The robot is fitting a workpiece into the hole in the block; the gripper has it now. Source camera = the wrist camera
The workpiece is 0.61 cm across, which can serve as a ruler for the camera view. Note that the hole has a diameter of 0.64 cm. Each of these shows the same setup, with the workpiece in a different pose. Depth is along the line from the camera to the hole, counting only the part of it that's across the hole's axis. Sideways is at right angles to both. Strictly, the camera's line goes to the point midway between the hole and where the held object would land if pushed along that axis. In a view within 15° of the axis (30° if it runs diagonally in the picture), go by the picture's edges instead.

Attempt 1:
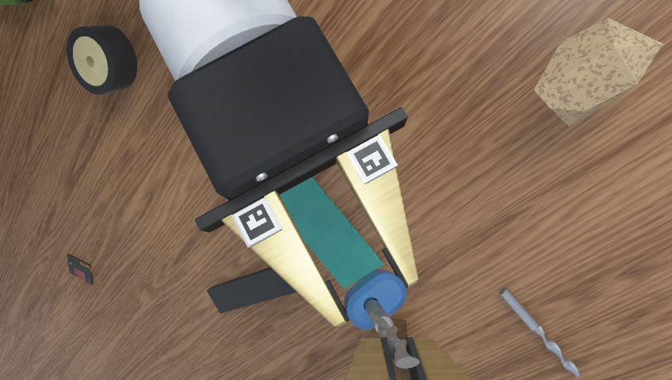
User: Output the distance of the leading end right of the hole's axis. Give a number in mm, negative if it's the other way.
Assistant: -1

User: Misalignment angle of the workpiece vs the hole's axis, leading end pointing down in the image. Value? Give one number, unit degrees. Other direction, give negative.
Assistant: -1

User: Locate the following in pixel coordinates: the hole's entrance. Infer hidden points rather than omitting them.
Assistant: x=371, y=305

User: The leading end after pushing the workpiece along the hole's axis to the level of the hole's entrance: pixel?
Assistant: x=369, y=302

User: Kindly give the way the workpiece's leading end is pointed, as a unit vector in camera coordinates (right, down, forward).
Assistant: [-0.04, 0.04, 1.00]

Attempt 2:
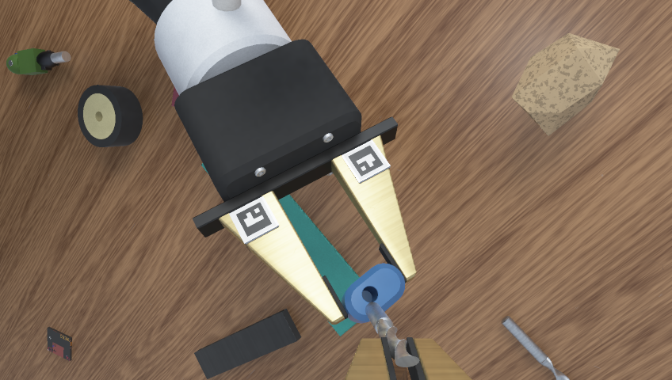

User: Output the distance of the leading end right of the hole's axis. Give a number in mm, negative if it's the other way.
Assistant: 0

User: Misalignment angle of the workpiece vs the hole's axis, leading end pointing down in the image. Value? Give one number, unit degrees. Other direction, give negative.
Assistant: -15

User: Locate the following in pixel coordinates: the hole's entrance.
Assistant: x=370, y=294

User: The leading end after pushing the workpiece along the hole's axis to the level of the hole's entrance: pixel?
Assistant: x=371, y=310

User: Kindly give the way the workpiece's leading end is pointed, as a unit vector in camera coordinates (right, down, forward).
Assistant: [-0.04, 0.06, 1.00]

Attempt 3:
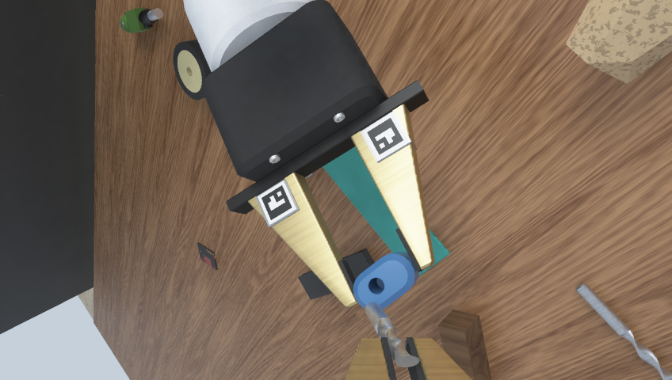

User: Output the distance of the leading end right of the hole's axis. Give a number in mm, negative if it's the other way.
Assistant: -1

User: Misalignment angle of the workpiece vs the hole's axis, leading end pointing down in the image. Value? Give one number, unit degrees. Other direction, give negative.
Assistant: 0

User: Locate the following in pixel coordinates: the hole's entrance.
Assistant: x=376, y=286

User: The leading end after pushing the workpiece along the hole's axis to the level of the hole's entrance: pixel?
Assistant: x=375, y=307

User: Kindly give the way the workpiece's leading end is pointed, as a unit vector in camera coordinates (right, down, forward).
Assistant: [-0.04, 0.06, 1.00]

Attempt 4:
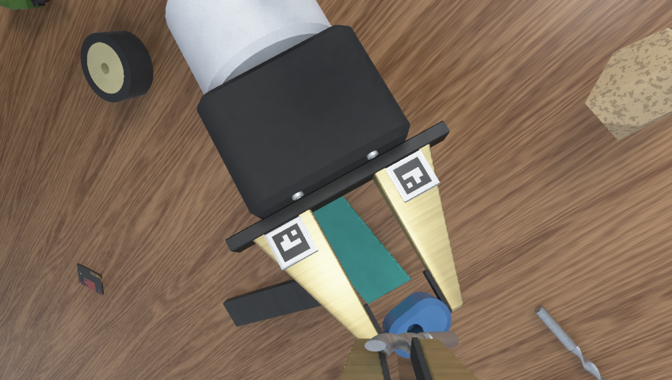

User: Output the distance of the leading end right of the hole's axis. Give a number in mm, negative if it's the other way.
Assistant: 11

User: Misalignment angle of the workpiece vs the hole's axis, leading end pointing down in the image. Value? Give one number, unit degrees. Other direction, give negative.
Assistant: 11

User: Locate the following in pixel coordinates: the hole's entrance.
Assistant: x=415, y=332

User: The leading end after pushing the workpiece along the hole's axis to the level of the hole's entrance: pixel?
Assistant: x=444, y=334

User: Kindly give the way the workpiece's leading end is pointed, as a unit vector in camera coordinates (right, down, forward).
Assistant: [0.50, 0.24, 0.83]

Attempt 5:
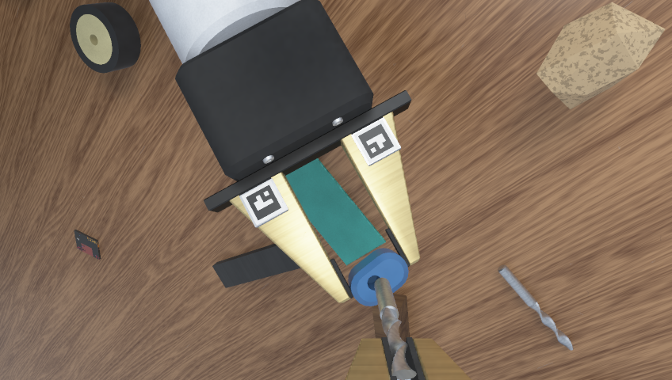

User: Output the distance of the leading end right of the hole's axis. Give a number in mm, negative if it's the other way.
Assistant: 0

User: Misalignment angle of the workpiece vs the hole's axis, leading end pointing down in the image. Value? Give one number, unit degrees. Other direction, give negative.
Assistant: -8

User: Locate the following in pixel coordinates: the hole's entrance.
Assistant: x=374, y=283

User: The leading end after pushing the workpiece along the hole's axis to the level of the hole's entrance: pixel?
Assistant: x=375, y=275

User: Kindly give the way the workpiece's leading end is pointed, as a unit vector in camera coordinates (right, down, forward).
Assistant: [0.02, -0.14, 0.99]

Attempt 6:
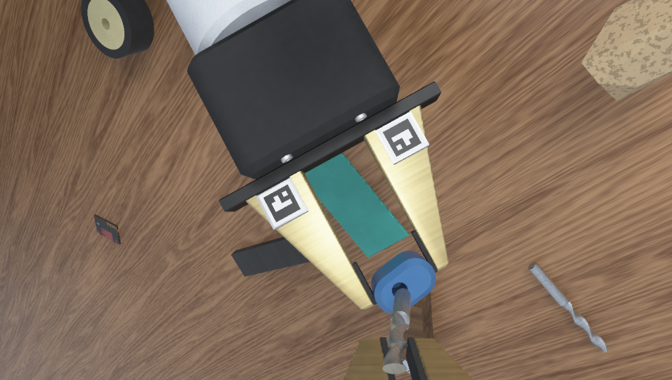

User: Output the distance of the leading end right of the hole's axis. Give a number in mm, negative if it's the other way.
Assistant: 0

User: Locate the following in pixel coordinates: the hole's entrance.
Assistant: x=400, y=290

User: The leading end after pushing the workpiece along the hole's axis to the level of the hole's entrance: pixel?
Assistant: x=400, y=290

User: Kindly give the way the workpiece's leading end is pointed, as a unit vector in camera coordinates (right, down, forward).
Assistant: [0.18, -0.05, 0.98]

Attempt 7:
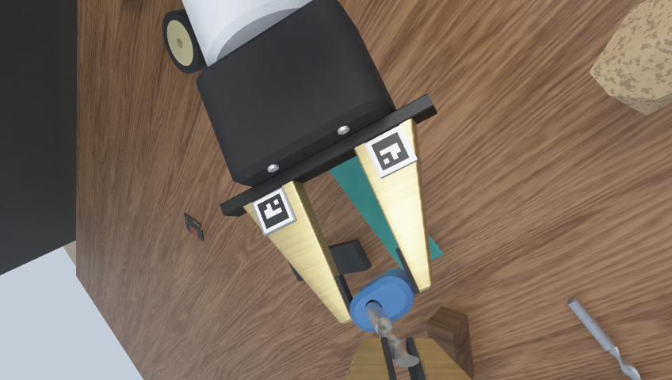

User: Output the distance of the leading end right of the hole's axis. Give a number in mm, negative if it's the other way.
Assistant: 0

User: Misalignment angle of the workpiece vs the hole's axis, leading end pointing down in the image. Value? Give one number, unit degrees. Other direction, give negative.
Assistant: 5

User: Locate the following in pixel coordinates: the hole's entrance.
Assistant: x=373, y=308

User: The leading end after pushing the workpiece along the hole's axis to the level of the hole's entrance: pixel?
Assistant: x=373, y=308

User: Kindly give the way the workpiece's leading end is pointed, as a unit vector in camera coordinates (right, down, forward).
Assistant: [-0.04, 0.06, 1.00]

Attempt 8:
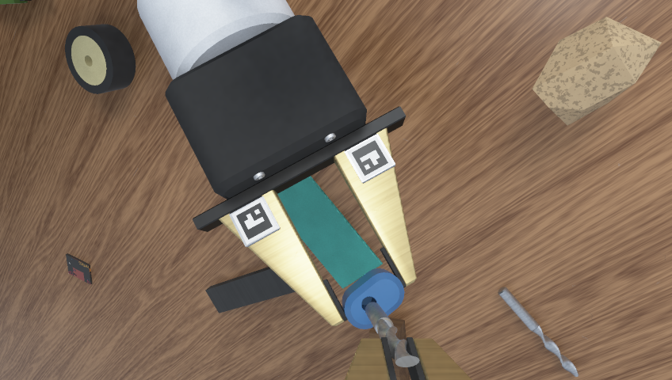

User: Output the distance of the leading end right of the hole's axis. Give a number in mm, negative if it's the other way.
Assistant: 0

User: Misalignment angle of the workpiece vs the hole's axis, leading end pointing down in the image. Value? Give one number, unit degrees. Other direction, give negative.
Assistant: 0

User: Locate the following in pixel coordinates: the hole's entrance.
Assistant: x=369, y=304

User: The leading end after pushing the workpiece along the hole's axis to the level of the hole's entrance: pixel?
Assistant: x=369, y=304

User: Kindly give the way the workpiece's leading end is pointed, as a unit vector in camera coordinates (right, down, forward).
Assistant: [-0.04, 0.06, 1.00]
